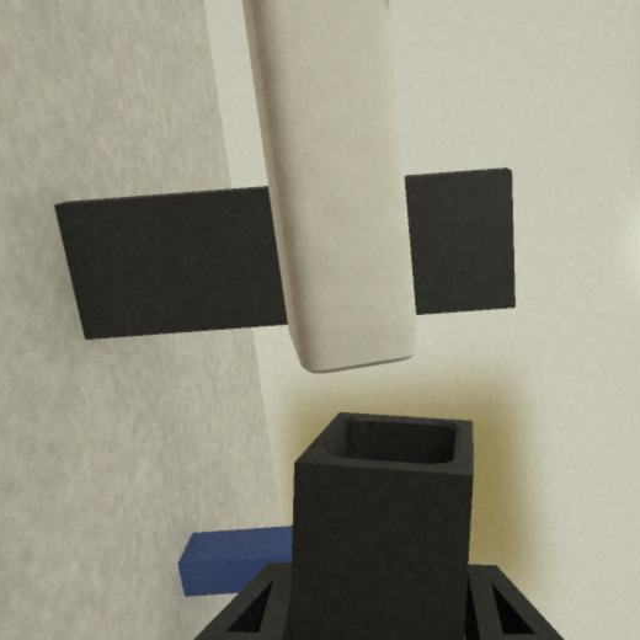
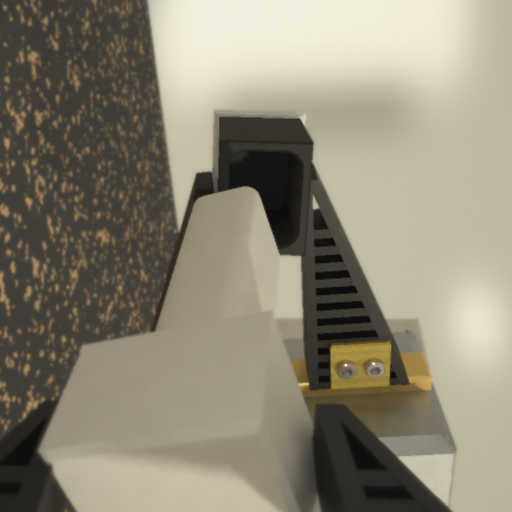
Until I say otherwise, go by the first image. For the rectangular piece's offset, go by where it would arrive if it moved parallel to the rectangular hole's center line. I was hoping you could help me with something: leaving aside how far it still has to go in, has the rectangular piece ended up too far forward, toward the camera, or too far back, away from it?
forward

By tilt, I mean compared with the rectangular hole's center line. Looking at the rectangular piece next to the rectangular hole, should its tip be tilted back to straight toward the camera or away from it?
Its tip should be tilted back toward the camera.

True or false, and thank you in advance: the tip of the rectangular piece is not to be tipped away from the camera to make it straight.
True

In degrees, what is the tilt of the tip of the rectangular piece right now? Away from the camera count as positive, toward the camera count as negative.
+11°

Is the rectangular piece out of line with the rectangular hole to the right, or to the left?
left

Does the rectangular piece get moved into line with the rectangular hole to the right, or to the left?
right

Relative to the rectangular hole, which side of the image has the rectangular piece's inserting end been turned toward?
Right

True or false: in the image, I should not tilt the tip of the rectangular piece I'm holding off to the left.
False

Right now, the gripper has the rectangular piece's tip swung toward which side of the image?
Right
